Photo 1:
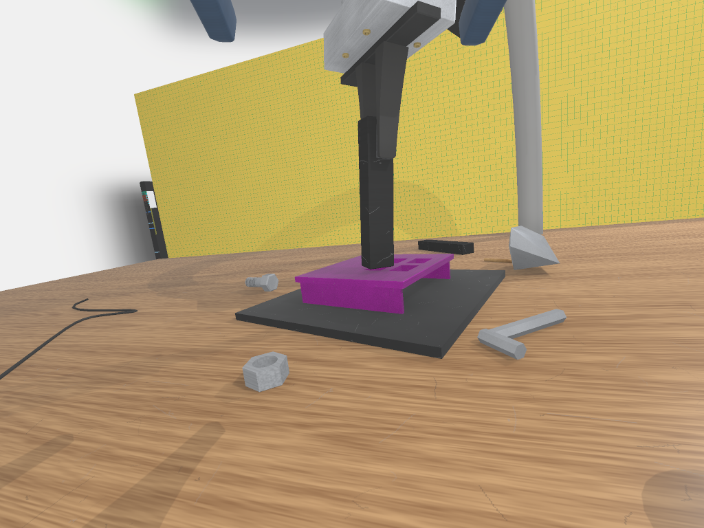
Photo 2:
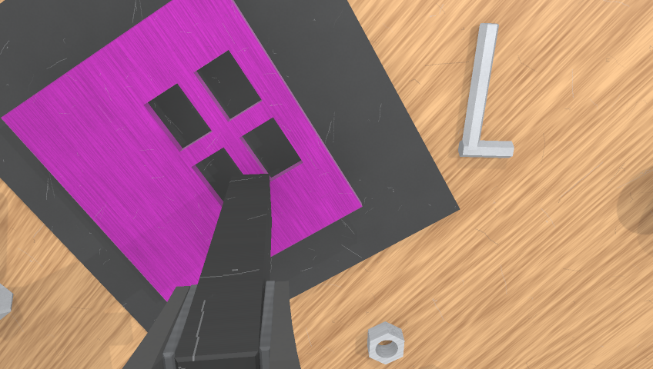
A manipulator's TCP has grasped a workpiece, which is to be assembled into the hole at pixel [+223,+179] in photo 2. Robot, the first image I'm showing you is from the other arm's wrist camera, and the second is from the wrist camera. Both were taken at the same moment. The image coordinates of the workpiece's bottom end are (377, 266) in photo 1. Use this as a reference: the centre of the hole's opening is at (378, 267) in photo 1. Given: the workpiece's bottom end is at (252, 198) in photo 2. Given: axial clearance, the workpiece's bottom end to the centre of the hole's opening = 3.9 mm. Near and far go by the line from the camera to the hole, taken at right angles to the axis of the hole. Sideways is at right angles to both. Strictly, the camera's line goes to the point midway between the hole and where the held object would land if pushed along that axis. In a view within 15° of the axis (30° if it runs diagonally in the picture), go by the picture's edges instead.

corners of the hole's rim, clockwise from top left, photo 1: (363, 270), (376, 264), (393, 264), (380, 270)
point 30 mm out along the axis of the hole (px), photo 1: (375, 232)
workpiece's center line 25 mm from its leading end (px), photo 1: (377, 235)
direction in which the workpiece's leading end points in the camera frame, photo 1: [0.03, 0.98, 0.21]
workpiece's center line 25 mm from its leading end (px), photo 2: (248, 221)
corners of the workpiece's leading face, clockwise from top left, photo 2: (233, 175), (267, 174), (270, 219), (237, 220)
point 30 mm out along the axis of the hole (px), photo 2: (208, 209)
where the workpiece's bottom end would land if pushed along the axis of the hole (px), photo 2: (253, 194)
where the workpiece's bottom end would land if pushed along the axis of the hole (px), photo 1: (378, 270)
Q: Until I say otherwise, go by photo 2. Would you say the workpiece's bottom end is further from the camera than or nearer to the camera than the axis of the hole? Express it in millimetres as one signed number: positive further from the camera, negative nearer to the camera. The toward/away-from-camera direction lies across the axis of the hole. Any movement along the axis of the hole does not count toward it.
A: 1.6
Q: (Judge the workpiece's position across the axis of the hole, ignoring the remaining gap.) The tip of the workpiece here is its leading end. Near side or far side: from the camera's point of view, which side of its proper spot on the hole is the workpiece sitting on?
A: Far side
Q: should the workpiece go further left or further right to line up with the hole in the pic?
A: further left
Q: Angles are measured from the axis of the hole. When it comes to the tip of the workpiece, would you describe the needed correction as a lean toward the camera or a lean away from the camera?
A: Toward
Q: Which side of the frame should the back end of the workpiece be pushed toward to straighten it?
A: Left
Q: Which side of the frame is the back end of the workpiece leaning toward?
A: Right
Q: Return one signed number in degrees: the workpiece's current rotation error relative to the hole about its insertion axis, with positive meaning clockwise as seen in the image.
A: 31
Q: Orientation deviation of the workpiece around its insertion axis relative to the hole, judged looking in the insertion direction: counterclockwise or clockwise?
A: clockwise
